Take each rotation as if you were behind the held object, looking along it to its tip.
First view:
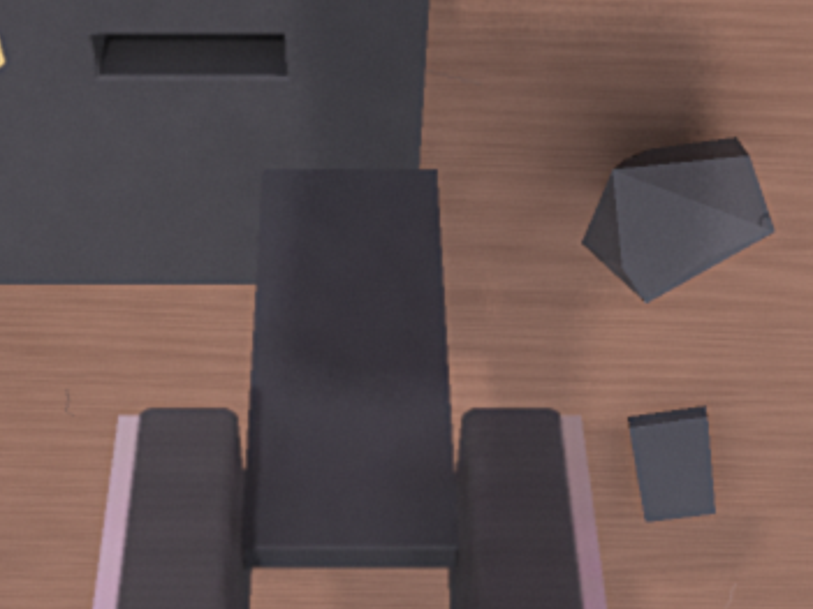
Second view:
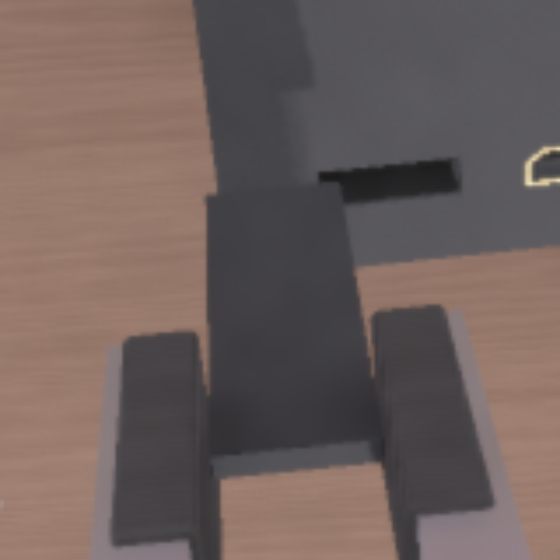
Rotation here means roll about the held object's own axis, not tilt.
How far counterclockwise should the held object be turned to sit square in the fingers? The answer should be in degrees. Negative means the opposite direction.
0
